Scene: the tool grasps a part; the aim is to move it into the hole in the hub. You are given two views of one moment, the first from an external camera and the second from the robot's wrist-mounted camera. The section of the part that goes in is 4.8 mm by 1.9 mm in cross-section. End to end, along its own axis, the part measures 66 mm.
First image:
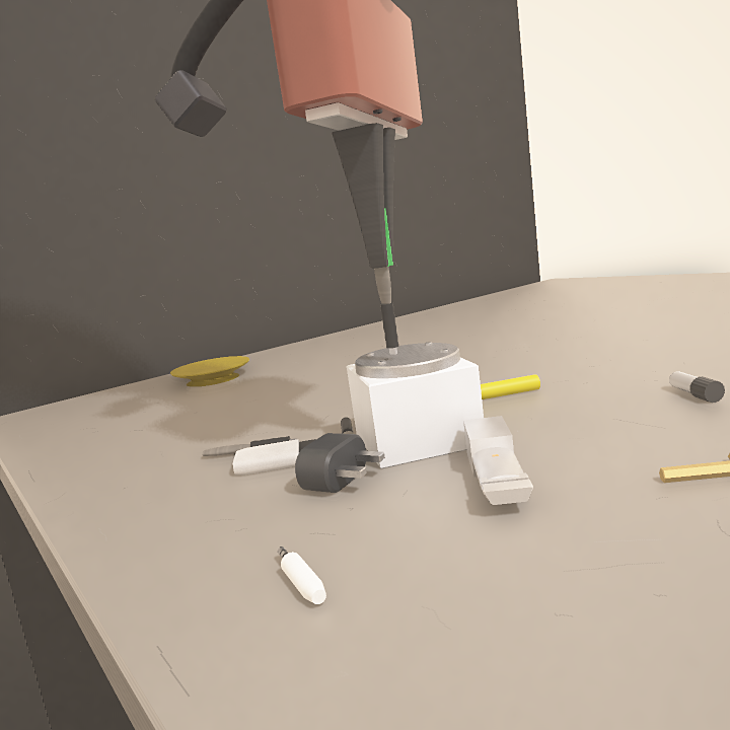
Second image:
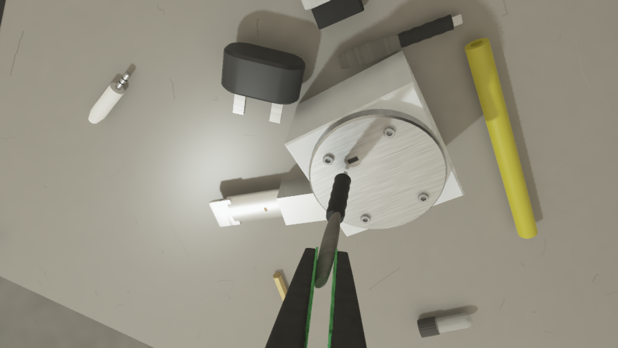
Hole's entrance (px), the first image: [386, 359]
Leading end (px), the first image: [393, 353]
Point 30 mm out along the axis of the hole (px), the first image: [380, 311]
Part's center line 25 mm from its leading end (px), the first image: [388, 314]
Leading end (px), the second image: [343, 174]
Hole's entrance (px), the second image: [352, 160]
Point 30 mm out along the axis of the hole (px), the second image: [352, 197]
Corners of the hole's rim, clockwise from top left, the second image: [346, 160], [356, 156], [359, 160], [349, 164]
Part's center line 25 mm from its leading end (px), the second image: [336, 207]
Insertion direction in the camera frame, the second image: [0.11, -0.54, 0.83]
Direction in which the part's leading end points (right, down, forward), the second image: [0.19, -0.55, 0.81]
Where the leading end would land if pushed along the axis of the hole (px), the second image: [344, 170]
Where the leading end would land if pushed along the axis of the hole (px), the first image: [394, 360]
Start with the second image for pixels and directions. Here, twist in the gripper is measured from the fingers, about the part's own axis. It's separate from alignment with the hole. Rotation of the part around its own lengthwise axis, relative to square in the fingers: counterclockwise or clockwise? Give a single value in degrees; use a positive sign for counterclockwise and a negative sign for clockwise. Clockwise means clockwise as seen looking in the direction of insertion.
-23.9
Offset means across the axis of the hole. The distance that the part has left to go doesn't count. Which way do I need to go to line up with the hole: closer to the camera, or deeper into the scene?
Closer to the camera.
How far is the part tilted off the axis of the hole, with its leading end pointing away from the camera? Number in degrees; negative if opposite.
-0.8
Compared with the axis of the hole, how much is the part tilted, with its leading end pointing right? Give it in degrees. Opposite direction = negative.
5.0
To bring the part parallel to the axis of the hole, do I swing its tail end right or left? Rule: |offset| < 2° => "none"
Right
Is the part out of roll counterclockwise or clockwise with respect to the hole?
Counterclockwise
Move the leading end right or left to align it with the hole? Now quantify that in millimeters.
4.0 mm right
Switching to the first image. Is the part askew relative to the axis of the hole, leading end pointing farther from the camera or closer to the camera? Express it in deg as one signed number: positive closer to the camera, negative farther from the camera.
-5.0
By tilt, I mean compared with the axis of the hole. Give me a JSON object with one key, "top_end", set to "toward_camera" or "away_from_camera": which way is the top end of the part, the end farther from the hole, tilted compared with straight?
{"top_end": "toward_camera"}
